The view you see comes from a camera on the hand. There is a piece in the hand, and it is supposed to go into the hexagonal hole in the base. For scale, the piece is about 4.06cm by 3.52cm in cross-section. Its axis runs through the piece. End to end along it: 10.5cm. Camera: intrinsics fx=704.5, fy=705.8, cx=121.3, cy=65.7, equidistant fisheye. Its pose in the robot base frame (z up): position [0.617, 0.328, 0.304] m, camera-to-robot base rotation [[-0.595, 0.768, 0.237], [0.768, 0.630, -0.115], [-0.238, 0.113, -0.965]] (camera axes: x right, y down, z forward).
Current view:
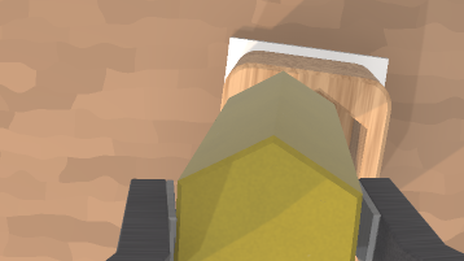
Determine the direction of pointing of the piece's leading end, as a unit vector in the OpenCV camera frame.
[0.24, -0.11, 0.96]
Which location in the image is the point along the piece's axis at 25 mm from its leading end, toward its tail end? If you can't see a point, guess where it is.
x=277, y=147
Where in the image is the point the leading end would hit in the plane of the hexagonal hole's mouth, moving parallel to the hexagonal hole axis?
x=280, y=121
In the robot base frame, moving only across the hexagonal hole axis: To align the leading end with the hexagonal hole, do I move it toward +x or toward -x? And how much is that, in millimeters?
+x, 2 mm
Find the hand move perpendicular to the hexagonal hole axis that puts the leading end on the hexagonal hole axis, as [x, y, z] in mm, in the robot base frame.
[2.1, 15.6, 0.0]
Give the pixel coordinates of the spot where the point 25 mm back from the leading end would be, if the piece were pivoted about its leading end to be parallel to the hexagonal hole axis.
x=278, y=147
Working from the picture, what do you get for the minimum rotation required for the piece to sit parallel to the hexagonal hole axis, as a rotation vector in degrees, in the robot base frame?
[0, 0, 0]
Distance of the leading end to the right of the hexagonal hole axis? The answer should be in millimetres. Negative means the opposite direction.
-11
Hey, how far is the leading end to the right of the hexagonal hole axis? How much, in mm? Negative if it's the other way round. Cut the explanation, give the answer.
-11
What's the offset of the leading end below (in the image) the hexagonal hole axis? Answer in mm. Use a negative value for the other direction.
-11
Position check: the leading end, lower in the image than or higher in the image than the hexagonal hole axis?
higher
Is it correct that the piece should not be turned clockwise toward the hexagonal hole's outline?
No
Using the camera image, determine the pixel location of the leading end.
x=279, y=130
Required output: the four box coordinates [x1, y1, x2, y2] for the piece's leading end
[229, 77, 330, 183]
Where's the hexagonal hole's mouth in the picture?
x=309, y=152
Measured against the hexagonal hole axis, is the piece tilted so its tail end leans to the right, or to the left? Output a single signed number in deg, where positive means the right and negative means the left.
0
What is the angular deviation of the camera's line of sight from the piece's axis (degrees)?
12°
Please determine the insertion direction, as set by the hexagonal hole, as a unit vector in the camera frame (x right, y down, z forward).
[0.24, -0.11, 0.96]
